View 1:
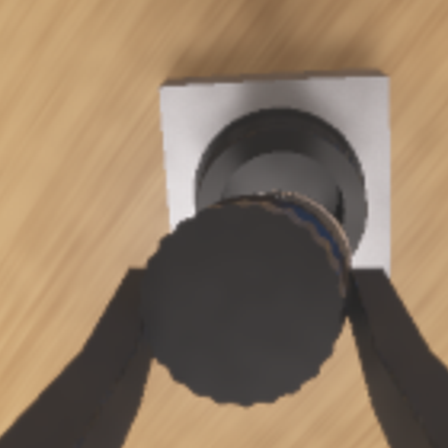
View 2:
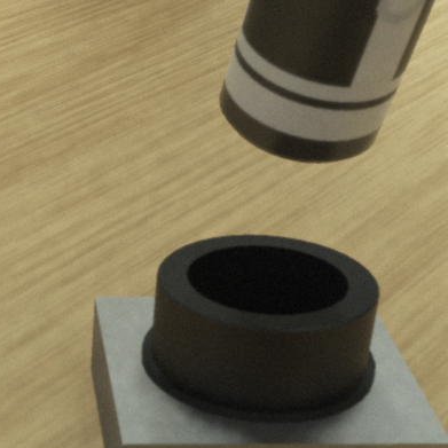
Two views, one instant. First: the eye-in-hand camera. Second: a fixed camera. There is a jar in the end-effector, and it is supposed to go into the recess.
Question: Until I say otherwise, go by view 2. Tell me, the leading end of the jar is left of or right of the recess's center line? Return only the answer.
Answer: Right

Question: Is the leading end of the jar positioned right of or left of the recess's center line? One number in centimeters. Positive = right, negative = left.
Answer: +0.14

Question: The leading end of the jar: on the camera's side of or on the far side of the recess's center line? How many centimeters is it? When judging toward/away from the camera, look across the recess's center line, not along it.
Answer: 0.06 cm to the far side

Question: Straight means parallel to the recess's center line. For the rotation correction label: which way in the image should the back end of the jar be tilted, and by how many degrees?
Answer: Left, 11°

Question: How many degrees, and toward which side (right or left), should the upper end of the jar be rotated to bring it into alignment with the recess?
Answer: 11° to the left

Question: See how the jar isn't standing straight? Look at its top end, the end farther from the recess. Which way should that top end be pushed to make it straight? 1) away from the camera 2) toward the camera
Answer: 1

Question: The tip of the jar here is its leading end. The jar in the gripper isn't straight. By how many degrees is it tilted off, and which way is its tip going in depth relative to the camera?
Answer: 13°, tip away from the camera
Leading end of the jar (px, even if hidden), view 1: (280, 262)
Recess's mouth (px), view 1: (281, 213)
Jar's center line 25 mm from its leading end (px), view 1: (266, 277)
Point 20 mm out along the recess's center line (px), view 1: (284, 238)
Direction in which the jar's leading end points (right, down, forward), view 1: [0.14, -0.02, 0.99]
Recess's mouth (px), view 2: (266, 278)
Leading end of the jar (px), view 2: (295, 121)
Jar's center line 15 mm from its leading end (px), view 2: (318, 56)
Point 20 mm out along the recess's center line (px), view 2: (278, 192)
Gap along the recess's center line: 3.52 cm
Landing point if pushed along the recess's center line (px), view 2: (273, 278)
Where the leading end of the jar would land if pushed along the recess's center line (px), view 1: (276, 214)

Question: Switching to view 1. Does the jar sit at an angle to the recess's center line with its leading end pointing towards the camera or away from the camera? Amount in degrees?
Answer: 16 degrees away

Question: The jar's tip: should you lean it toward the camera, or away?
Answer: toward
